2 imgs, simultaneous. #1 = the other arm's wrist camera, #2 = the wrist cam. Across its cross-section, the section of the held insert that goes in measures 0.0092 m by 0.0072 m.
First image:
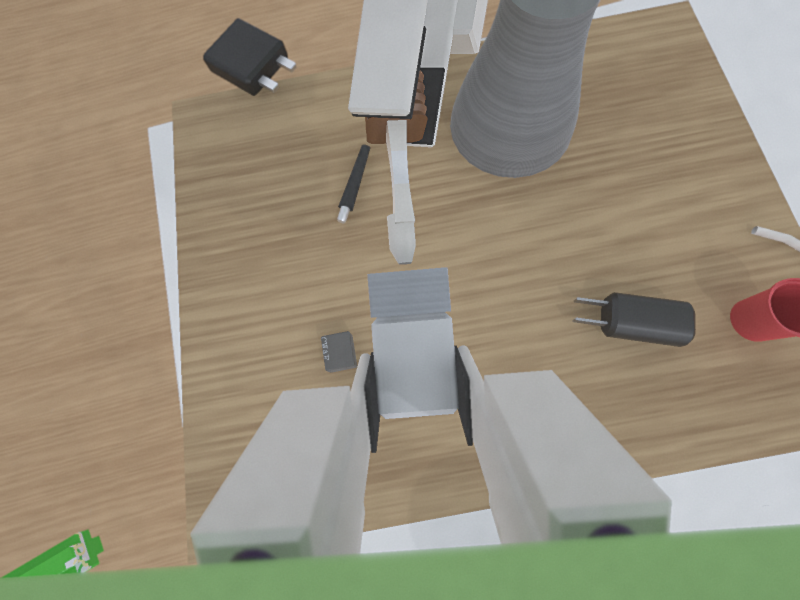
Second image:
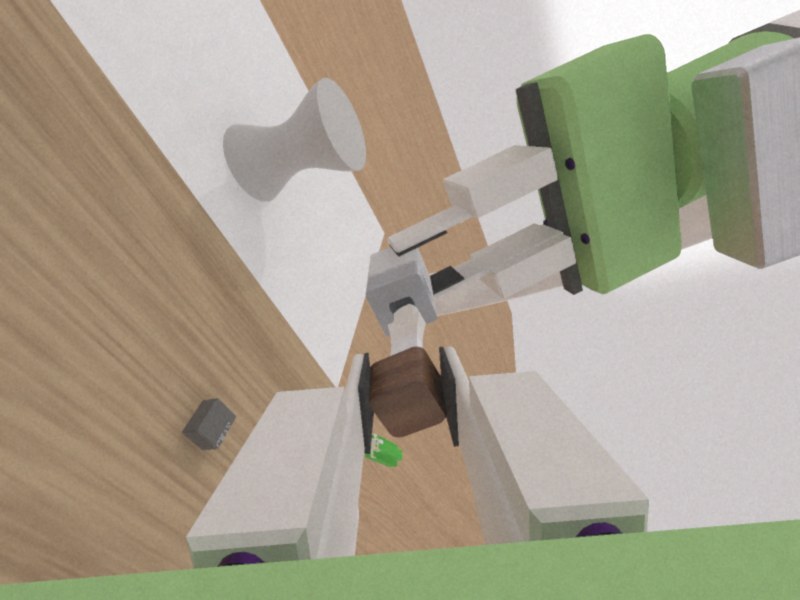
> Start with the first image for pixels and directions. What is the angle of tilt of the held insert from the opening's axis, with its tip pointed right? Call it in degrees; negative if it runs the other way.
0
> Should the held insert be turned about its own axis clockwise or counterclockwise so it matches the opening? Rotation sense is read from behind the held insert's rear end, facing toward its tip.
Clockwise
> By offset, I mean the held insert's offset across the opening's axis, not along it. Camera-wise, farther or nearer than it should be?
Nearer
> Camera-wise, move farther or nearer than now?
Farther
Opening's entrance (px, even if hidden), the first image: (407, 273)
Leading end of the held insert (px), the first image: (406, 263)
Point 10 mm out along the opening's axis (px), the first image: (404, 239)
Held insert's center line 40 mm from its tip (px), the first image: (395, 127)
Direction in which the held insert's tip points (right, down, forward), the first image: [0.08, 1.00, -0.04]
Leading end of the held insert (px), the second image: (406, 308)
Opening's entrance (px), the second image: (401, 306)
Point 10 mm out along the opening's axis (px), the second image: (402, 320)
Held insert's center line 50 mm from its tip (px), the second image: (407, 403)
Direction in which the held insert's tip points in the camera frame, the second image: [0.01, -0.48, 0.88]
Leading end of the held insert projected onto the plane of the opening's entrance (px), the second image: (406, 305)
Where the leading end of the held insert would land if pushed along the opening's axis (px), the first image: (407, 273)
